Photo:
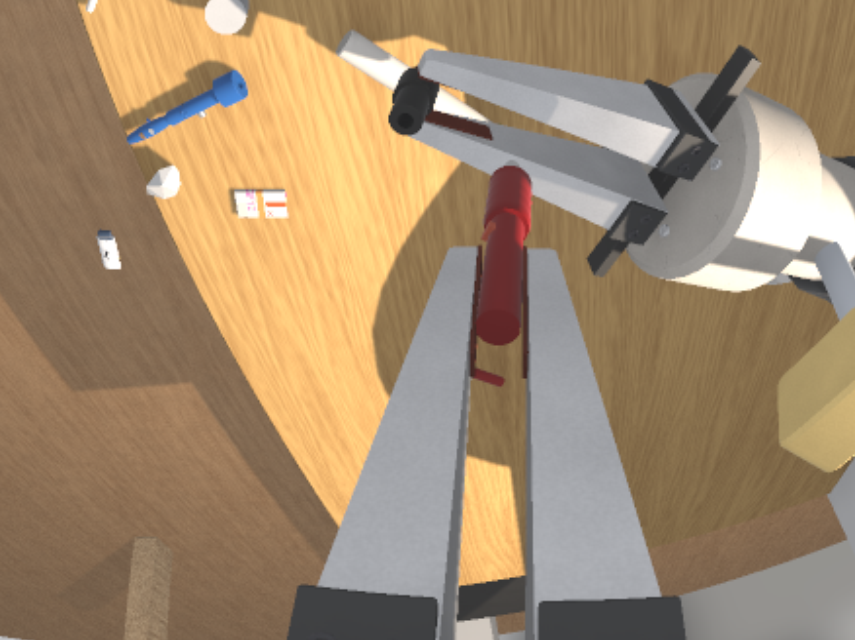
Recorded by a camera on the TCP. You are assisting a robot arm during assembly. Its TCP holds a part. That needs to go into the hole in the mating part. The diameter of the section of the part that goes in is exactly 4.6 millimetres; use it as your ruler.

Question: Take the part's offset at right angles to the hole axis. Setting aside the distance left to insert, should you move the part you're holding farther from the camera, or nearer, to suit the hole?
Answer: Nearer
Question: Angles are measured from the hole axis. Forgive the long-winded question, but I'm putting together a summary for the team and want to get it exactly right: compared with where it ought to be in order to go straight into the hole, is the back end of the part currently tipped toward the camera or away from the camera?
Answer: Toward
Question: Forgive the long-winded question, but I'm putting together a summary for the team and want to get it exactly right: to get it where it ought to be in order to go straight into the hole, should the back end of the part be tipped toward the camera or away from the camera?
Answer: Away
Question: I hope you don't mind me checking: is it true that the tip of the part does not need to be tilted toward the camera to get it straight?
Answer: No
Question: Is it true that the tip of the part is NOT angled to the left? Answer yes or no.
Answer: yes
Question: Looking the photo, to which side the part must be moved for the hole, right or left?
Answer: Left
